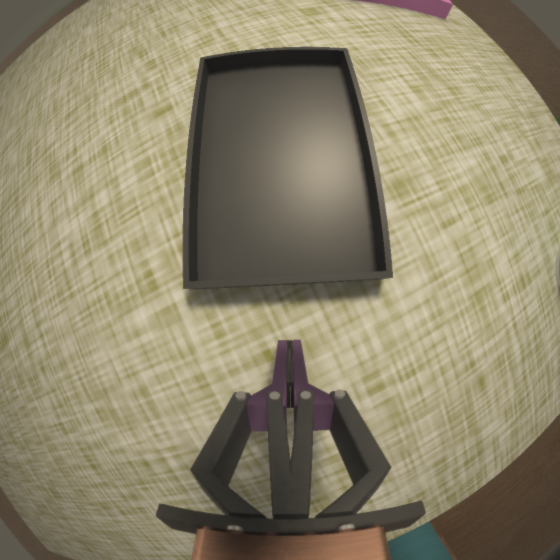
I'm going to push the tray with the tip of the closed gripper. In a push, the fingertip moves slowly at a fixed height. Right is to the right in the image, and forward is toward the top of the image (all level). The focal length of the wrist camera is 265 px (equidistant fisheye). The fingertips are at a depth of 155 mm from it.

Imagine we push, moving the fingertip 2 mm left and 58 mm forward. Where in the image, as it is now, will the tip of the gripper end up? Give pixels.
(285, 256)

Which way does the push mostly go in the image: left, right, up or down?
up

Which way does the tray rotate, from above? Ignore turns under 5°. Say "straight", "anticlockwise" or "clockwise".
straight
